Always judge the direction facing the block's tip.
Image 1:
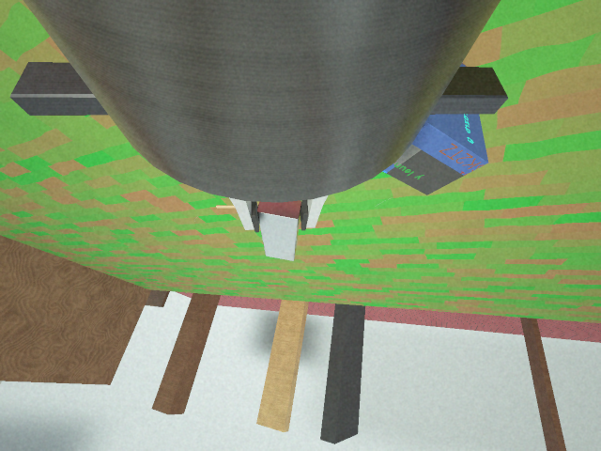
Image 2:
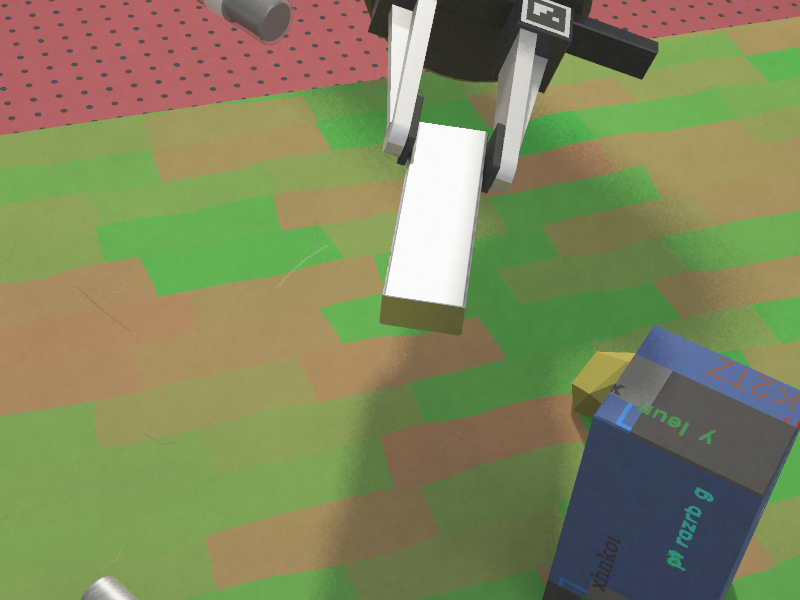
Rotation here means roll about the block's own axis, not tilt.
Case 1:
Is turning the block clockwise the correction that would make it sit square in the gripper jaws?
Yes
